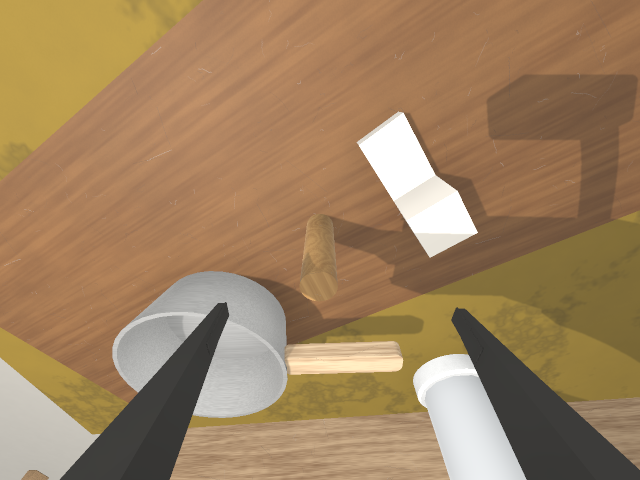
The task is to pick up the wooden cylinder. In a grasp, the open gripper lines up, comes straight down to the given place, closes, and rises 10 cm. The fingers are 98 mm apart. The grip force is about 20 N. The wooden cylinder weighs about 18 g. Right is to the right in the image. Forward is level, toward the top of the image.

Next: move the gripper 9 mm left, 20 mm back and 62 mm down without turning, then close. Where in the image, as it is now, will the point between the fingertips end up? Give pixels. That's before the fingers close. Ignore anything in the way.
[321, 265]

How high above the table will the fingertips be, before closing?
49 mm

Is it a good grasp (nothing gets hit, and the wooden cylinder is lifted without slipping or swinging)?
Yes.

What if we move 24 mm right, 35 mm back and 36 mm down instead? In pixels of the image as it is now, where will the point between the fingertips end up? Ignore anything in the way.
[373, 309]

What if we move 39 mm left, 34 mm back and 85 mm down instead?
[282, 263]

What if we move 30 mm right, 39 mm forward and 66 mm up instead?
[602, 456]
